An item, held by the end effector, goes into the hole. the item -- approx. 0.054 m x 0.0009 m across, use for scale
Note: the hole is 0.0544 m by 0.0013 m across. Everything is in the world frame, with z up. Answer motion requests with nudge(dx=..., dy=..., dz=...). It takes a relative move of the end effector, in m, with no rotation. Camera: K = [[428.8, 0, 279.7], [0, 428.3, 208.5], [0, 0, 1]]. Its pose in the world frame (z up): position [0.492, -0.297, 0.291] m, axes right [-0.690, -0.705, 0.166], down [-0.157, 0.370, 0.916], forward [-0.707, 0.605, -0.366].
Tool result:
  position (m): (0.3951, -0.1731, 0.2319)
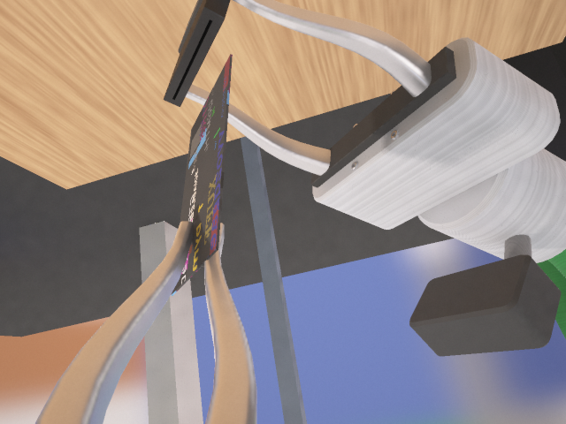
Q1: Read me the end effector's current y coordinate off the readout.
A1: -0.1731 m

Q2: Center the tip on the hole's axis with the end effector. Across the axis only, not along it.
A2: nudge(dx=0.0115, dy=0.0026, dz=-0.0040)

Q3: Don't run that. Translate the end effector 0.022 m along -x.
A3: nudge(dx=-0.0220, dy=0.0000, dz=0.0000)
